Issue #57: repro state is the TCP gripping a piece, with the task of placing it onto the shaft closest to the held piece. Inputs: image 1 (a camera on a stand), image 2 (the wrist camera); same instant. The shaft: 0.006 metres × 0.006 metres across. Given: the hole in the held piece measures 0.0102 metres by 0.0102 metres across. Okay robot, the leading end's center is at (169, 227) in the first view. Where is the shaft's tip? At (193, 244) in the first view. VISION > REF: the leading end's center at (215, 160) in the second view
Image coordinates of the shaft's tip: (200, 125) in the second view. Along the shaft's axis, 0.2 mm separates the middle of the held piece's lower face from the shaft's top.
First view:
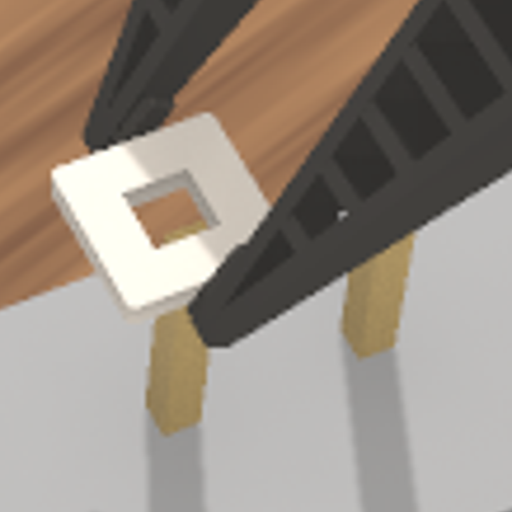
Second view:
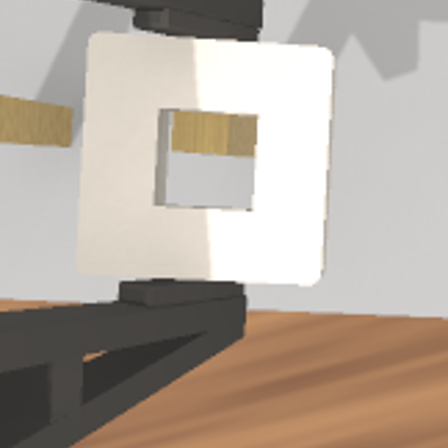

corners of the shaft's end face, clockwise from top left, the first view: (163, 234), (202, 220), (222, 253), (183, 267)
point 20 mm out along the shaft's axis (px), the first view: (203, 160)
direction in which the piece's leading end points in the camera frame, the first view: [-0.03, 0.63, 0.78]
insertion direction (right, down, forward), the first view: [-0.03, 0.63, 0.78]
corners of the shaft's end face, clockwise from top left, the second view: (173, 96), (229, 99), (226, 154), (170, 151)
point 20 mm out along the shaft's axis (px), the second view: (148, 114)
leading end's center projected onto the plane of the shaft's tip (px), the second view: (215, 160)
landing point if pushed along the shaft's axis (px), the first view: (169, 228)
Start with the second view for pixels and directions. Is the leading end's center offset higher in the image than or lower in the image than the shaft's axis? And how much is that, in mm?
4 mm lower
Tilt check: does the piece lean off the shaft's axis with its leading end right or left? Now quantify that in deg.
0°
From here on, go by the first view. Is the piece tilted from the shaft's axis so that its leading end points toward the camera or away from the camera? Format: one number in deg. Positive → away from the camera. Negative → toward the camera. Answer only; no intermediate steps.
0
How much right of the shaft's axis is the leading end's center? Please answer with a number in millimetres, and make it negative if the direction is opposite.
-4
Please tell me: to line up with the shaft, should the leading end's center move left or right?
right
